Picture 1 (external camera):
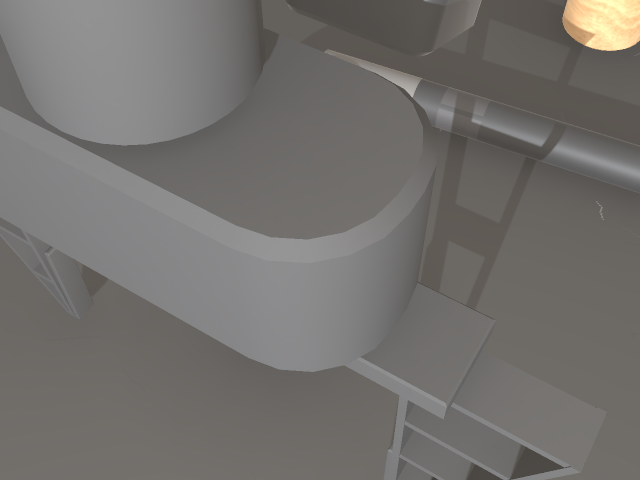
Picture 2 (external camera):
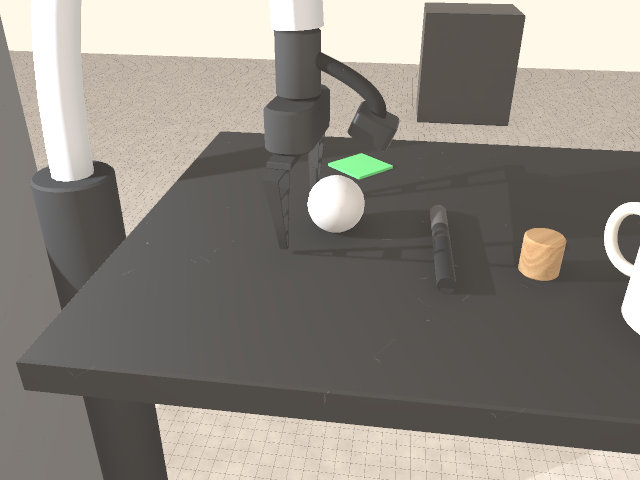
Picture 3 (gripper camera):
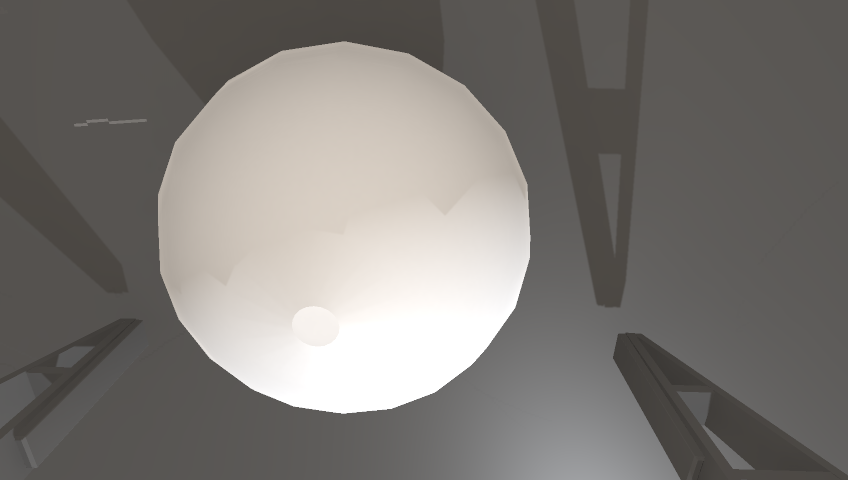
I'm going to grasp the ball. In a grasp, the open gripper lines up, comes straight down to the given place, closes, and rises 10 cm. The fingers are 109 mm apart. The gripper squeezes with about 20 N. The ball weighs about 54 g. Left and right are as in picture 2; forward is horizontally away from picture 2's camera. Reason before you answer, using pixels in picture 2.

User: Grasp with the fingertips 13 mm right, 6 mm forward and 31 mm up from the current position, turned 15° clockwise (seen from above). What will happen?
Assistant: Open fingertips: [285, 211] and [337, 171]
Their height above the table: 36 mm
Way in: clear.
The fingers overlap it by 8 mm from their tips.
They only catch its edge, so the first finger pushes it aside.
Answer: A finger catches its edge, and pushes it aside.
